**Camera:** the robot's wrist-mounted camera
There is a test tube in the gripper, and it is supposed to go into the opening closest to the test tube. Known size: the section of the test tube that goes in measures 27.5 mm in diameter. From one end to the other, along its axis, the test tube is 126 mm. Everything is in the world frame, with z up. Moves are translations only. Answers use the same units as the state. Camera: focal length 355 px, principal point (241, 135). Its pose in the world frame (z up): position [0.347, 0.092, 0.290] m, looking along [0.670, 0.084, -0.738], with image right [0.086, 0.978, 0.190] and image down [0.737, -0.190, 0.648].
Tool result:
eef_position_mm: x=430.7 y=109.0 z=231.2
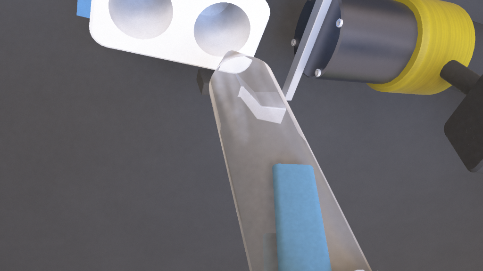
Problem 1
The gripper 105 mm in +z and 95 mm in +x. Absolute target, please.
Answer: x=525.7 y=109.0 z=336.2
